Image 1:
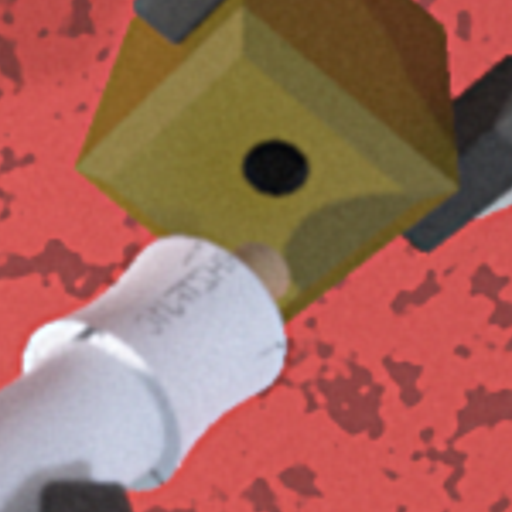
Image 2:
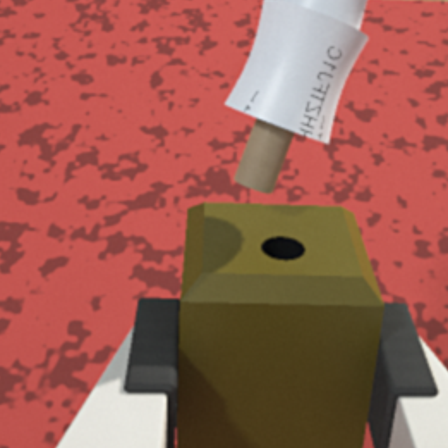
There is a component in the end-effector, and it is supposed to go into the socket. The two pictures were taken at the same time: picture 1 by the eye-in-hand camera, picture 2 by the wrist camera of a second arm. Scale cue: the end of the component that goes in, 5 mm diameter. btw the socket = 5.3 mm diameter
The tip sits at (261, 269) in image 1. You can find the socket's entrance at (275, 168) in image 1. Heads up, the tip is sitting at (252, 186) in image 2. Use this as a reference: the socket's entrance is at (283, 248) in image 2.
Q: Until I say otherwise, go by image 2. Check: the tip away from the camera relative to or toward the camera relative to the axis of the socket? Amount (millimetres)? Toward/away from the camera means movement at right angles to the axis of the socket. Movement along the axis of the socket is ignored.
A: 4.6 mm away

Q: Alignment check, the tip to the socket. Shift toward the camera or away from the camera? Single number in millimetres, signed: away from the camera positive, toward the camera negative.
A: -4.6

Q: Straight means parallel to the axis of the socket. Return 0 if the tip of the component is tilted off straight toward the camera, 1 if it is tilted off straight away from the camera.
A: 0

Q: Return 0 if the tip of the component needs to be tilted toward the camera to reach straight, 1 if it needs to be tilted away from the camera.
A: 1

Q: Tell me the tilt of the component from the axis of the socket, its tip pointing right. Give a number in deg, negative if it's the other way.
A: -17

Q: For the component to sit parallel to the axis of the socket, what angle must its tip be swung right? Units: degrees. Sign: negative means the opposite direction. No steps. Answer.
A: 17

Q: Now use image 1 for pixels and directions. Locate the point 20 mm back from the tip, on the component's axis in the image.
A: (111, 396)

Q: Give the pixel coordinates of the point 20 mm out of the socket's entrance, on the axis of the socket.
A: (256, 303)

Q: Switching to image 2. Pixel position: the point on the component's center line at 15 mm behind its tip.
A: (296, 70)

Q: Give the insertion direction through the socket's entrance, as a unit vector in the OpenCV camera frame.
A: [-0.06, 0.92, 0.38]

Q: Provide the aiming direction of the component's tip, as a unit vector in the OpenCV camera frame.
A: [-0.36, 0.93, 0.03]

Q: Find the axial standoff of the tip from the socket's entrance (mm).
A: 5.4

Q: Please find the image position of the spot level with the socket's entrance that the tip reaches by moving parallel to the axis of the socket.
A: (249, 225)

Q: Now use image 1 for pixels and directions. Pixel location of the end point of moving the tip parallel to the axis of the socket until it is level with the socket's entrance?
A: (266, 235)

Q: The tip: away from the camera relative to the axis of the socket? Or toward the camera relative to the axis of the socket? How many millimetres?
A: 6.2 mm away

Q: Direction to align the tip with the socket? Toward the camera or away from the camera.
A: toward
